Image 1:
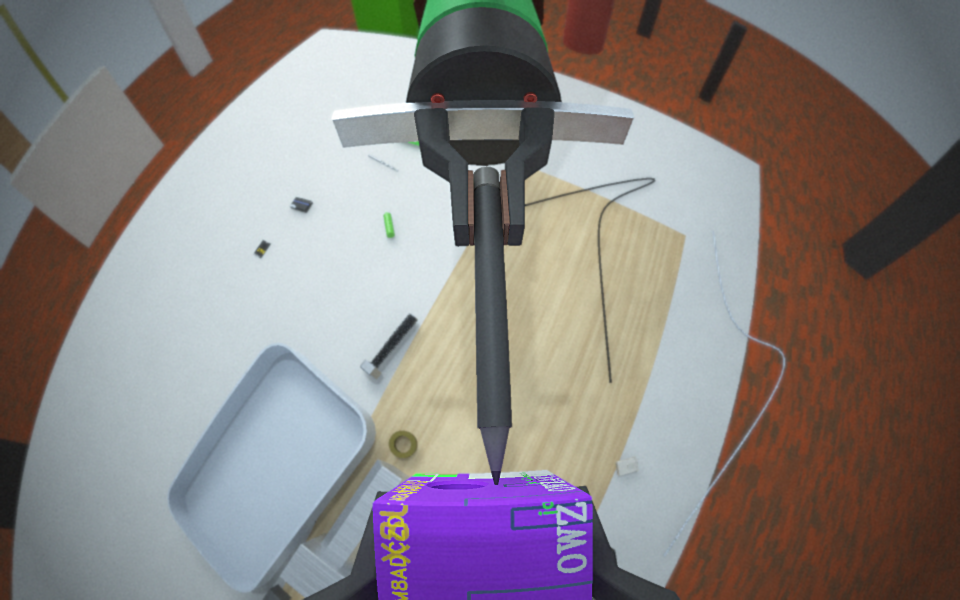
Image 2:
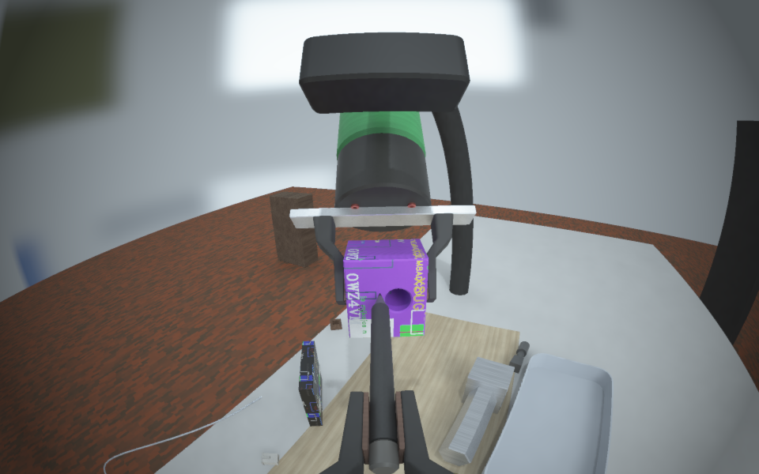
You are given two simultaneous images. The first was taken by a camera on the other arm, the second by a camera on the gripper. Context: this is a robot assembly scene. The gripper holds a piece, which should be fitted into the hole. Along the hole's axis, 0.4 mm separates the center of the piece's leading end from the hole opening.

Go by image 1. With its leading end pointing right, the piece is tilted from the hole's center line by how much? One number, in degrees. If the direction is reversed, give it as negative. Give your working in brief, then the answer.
Leading end at (496, 485)
50 mm back along its center line: (490, 294)
If it were straight, that would be at (489, 289)
The difference has a component of 1.5 px right
At about 3.72 px/mm, that's 1.5 / 3.72 = 0.4 mm
Its rear end leans asin(0.4 / 50) = 0° that way
=> 0

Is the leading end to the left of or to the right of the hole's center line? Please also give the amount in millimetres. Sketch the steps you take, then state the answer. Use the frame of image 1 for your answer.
Leading end at (496, 485), hole at (457, 484)
Gap along the axis ≈ 0.4 mm
Pushed straight in, it lands at (496, 486)
Its miss has a component of 38.6 px right
Scale that way ≈ 4.08 px/mm
Offset = 38.6 / 4.08 = 9.5 mm
=> Right, 9.5 mm

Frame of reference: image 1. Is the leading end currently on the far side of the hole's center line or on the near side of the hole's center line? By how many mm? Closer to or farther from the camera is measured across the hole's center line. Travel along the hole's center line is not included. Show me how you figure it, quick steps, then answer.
Image 1: leading end at (496, 485), hole at (457, 484)
Image 2: leading end at (379, 293), hole at (398, 300)
Let g be the gap along the axis, d the offset away from image 1's camera, and s the offset to the right in image 1
s ≈ 9.5 mm
In image 1 it looks -0.4 mm out along the axis: 0.99 g + 0.15 d - 0.01 s = -0.4
In image 2 it looks -5.0 mm out along the axis: 0.51 g + 0.85 d - 0.1 s = -5.0
Solving: g = 0.5 mm, d = -5.0 mm
=> Near side, 5.0 mm

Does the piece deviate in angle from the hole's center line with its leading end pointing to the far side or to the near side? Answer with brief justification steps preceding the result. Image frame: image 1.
If it were straight, the piece would be seen about 81° from end-on
It's seen about 85° from end-on
Its rear end leans 85 - 81 = 4° to the far side, so its leading end points to the near side
=> Near side
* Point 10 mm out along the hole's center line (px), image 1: (456, 446)
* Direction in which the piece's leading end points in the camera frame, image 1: [0.02, 0.91, -0.40]
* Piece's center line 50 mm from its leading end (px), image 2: (381, 364)
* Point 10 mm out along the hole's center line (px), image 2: (399, 310)
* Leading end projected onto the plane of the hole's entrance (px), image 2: (379, 293)

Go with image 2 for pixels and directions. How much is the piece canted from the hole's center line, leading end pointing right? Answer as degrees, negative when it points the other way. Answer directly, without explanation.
1

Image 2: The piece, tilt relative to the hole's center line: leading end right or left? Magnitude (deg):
Right, 1°
